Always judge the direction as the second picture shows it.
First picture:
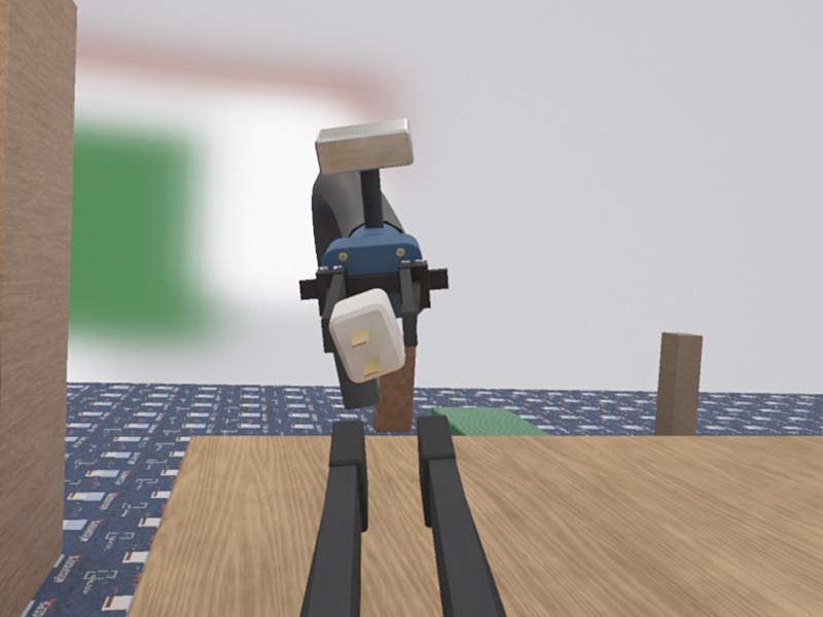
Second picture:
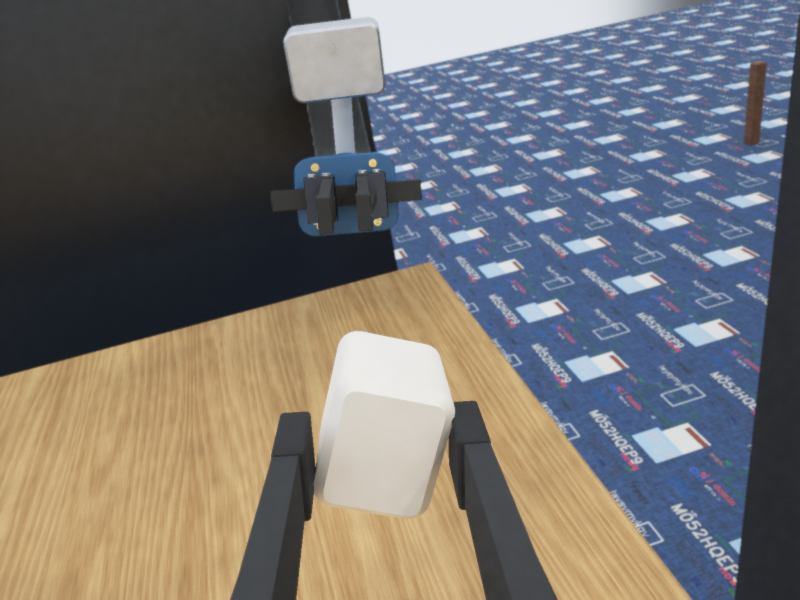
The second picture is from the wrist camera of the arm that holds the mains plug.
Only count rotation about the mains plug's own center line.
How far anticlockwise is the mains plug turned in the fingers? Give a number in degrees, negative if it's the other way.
-16
